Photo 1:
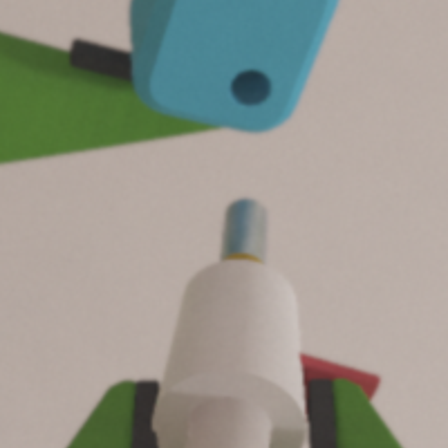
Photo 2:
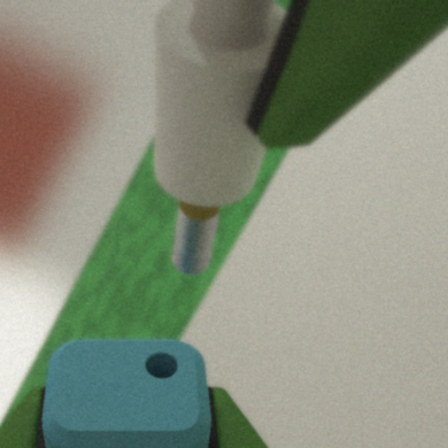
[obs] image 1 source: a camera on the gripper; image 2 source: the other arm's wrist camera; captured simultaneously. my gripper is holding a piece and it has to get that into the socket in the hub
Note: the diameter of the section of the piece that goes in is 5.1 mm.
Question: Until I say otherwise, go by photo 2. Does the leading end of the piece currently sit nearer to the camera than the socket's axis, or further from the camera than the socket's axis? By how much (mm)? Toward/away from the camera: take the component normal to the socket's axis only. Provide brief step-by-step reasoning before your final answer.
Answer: Photo 2: tip at (190, 260), socket at (161, 365)
Photo 1: tip at (246, 215), socket at (250, 88)
Let g be the gap along the axis, d the offset away from photo 2's camera, and s the offset to the right in photo 2
s ≈ 3.3 mm
In photo 2 it looks 14.4 mm out along the axis: 0.64 g + 0.77 d - 0.02 s = 14.4
In photo 1 it looks -3.5 mm across the axis (right is positive): 0.82 d - 0.57 s = -3.5
Solving: g = 25.0 mm, d = -2.0 mm
So: nearer, 2.0 mm
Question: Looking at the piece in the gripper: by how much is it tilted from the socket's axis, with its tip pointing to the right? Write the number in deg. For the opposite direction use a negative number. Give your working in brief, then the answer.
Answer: Tip at (190, 260)
30 mm back along its center line: (221, 67)
If it were straight, that would be at (208, 45)
The difference has a component of 13.9 px to the right
At about 9.77 px/mm, that's 13.9 / 9.77 = 1.4 mm
Its back end leans asin(1.4 / 30) = 3° that way, so its tip points to the left
So: -3
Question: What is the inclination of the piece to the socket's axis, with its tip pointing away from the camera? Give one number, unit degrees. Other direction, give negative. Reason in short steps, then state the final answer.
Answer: Tip at (190, 260)
30 mm back along its center line: (221, 67)
If it were straight, that would be at (208, 45)
The difference has a component of 18.1 px nearer to the camera
At about 4.15 px/mm, that's 18.1 / 4.15 = 4.4 mm
Its back end leans asin(4.4 / 30) = 8° that way, so its tip points further from the camera
So: 8
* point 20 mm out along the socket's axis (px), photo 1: (268, 174)
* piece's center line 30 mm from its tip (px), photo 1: (231, 396)
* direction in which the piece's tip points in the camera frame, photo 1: [0.05, -0.57, 0.82]
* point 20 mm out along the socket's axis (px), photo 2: (166, 276)
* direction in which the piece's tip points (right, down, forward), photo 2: [-0.03, 0.62, 0.79]
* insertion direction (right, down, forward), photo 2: [0.00, 0.73, 0.68]
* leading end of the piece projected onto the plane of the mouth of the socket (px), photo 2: (181, 375)
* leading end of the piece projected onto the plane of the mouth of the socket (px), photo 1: (226, 105)
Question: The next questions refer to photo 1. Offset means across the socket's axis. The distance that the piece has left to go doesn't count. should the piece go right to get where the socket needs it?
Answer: yes
